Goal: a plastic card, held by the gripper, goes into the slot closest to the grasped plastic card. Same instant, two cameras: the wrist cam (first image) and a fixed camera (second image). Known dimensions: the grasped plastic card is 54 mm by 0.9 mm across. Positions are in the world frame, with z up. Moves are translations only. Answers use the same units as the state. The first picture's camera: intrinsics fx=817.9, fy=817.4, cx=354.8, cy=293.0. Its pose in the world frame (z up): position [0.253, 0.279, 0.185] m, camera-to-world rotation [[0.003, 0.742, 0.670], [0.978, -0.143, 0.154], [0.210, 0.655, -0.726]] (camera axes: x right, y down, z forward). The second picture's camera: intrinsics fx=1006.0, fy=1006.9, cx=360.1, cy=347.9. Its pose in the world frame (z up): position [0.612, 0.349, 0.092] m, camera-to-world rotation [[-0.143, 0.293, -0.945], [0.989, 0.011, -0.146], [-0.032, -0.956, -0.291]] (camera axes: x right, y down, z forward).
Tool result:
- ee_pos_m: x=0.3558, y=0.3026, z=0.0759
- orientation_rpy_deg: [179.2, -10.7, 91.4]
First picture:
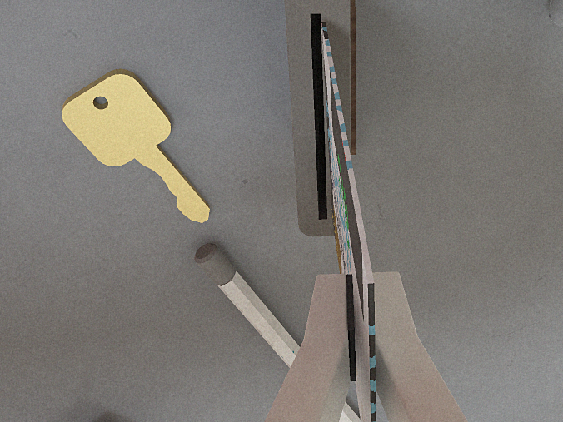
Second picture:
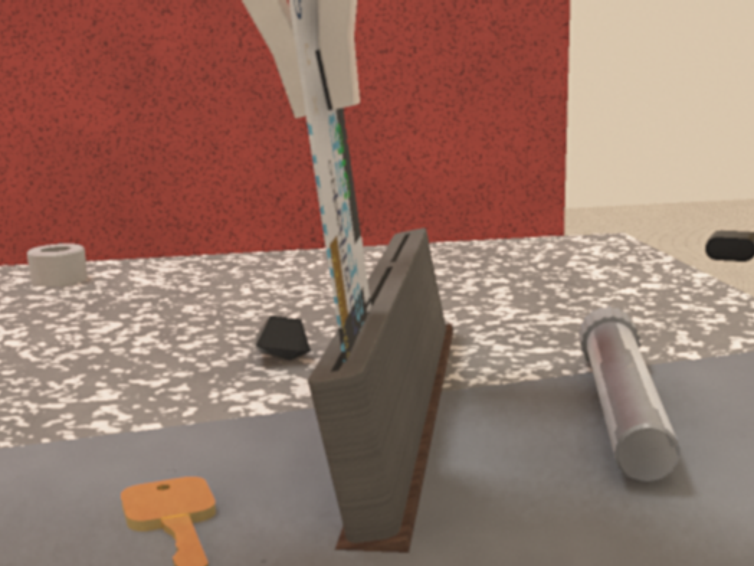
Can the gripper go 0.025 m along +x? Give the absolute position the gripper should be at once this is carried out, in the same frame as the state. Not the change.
x=0.3808, y=0.3026, z=0.0759
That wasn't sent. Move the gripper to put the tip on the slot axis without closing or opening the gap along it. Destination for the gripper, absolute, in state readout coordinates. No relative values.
x=0.3556, y=0.3003, z=0.0755
